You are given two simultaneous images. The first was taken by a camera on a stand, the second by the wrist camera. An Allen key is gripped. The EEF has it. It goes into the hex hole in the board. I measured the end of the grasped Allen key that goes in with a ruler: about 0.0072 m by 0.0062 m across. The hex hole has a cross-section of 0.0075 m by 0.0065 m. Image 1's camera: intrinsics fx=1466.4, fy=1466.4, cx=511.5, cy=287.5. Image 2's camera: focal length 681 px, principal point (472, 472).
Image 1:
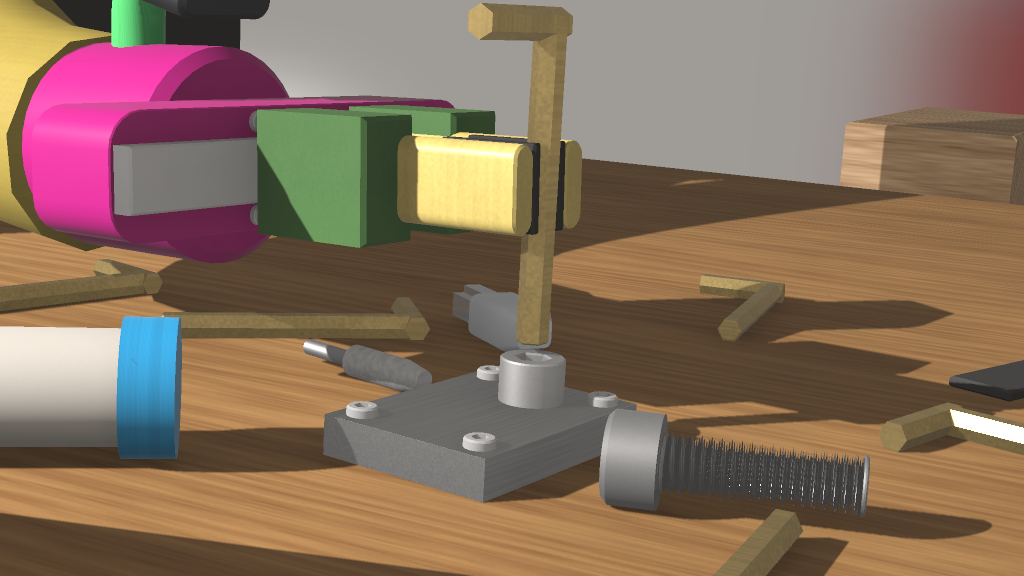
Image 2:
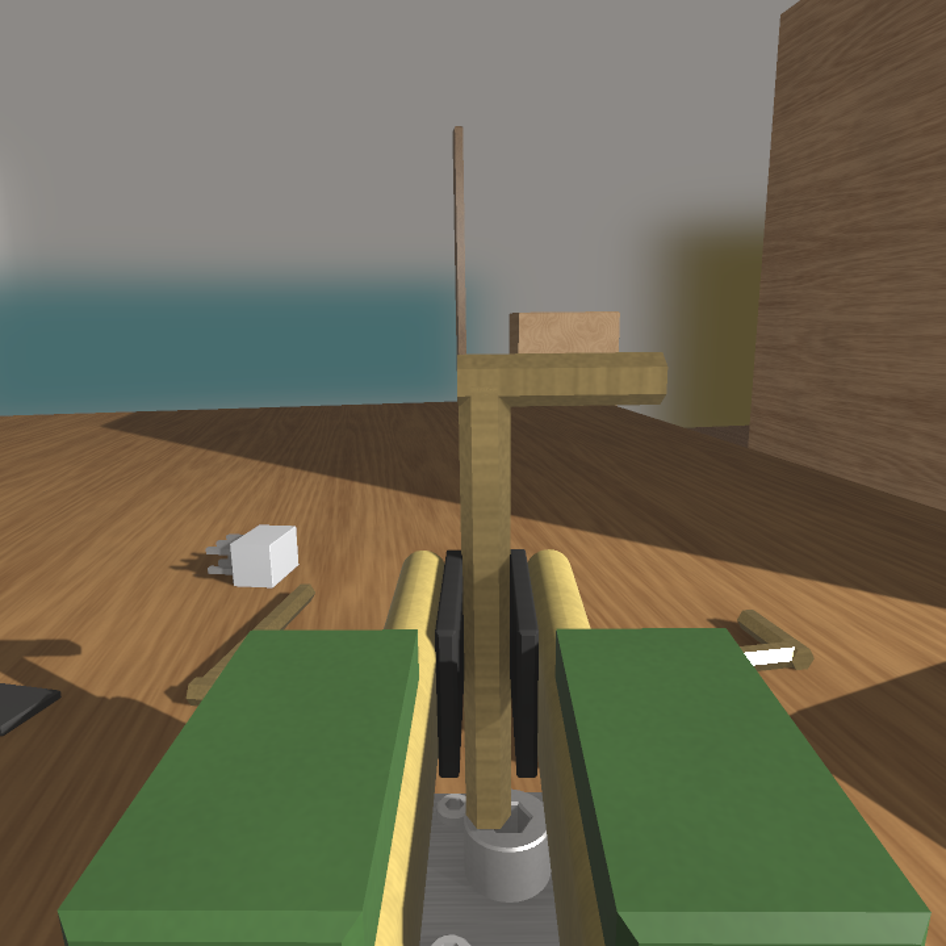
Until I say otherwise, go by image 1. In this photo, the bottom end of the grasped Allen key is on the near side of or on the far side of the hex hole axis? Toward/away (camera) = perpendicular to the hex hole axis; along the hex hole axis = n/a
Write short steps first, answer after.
Image 1: tip at (531, 342), hex hole at (533, 356)
Image 2: tip at (488, 817), hex hole at (507, 816)
Let g be the gap along the axis, d the offset away from image 1's camera, and s the offset to the right in image 1
s ≈ -0.5 mm
In image 1 it looks 3.1 mm out along the axis: 0.97 g + 0.24 d = 3.1
In image 2 it looks -3.0 mm across the axis (right is positive): -0.8 d - 0.6 s = -3.0
Solving: g = 2.2 mm, d = 4.1 mm
=> far side
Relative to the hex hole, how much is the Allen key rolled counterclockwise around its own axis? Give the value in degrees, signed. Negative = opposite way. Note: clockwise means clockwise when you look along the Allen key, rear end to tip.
-1
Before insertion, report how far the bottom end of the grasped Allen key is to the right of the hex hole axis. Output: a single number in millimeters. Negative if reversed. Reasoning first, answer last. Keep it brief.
Tip at (531, 342), hex hole at (533, 356)
Gap along the axis ≈ 2.2 mm
Pushed straight in, it lands at (531, 352)
Its miss has a component of 2.2 px left
Scale that way ≈ 4.55 px/mm
Offset = 2.2 / 4.55 = 0.5 mm
=> -0.5
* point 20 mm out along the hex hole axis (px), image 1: (538, 266)
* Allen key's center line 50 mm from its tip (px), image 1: (545, 115)
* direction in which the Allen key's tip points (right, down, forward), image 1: [-0.06, 0.98, 0.19]
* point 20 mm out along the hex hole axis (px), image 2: (507, 707)
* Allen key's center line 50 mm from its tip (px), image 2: (485, 516)
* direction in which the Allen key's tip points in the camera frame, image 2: [0.01, 0.98, 0.22]
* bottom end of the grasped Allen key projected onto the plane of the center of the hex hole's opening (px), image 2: (488, 829)
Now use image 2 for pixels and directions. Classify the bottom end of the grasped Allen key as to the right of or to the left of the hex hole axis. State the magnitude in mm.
left, 3.1 mm
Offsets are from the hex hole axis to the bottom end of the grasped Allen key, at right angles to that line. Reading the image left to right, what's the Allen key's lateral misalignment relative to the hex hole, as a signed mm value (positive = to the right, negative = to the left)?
-3.1 mm
